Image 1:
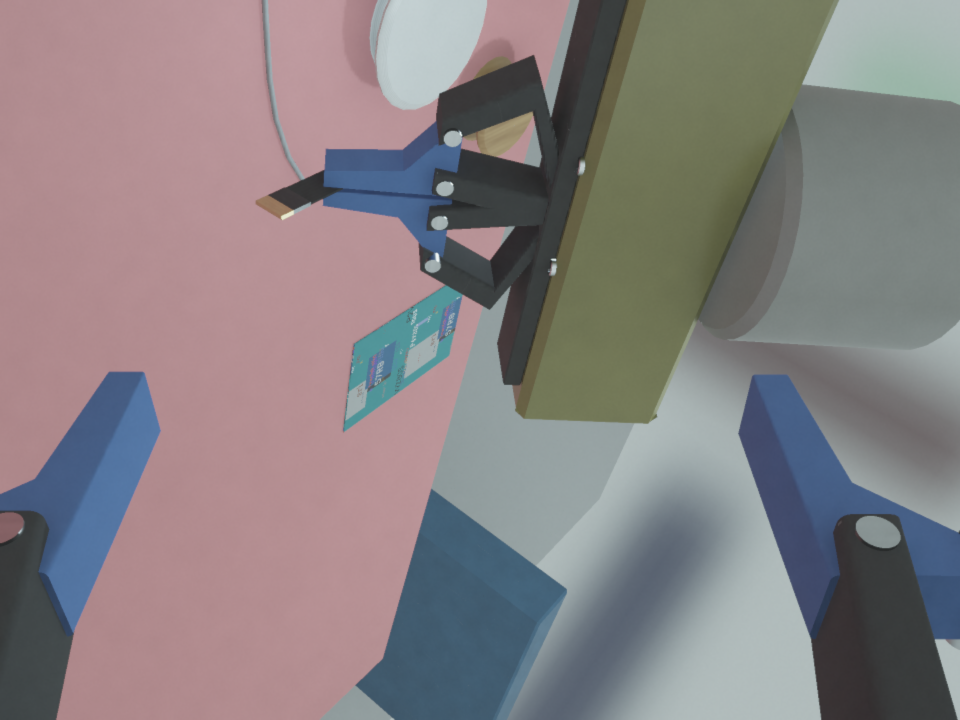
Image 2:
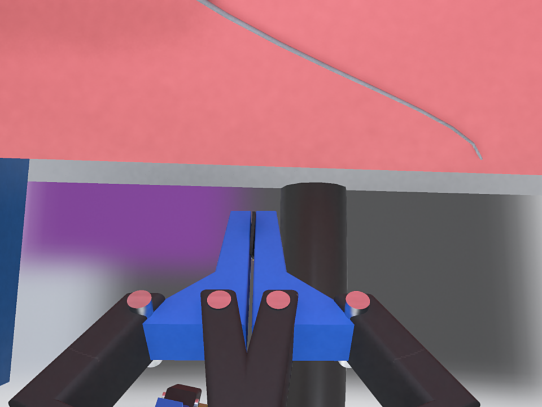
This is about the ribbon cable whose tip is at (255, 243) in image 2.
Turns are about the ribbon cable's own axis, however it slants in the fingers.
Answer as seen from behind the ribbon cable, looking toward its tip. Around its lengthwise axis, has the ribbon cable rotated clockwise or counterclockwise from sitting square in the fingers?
clockwise

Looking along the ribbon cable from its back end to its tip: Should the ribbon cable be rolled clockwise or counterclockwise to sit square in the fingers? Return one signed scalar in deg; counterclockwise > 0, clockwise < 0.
4

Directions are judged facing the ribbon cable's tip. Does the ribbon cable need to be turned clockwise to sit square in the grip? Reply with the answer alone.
yes
